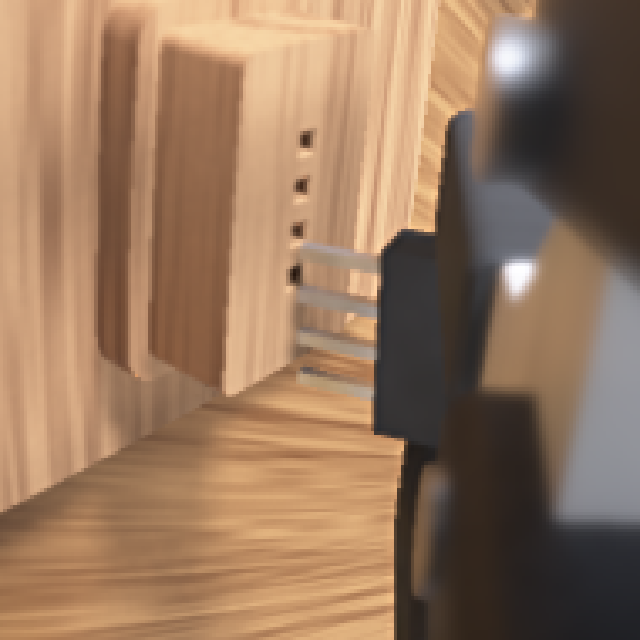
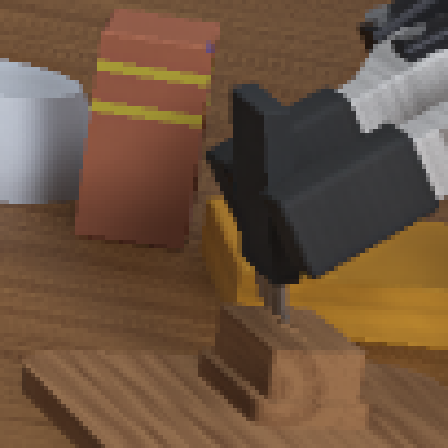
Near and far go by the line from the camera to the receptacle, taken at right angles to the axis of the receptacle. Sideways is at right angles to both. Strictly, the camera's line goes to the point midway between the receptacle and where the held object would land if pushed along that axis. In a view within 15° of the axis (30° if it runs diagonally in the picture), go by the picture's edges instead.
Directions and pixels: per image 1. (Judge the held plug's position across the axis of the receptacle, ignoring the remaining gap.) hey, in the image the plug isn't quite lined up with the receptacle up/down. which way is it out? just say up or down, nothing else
down
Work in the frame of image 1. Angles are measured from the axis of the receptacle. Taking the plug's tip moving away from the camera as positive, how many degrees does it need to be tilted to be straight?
10°
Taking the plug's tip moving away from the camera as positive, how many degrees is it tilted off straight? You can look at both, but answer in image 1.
-10°
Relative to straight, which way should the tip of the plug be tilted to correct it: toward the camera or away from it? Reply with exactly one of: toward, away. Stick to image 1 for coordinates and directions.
away
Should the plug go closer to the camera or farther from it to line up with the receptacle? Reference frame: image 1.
Closer
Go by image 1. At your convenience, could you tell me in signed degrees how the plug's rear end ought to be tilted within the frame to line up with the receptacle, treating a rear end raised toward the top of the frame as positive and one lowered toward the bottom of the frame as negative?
-10°
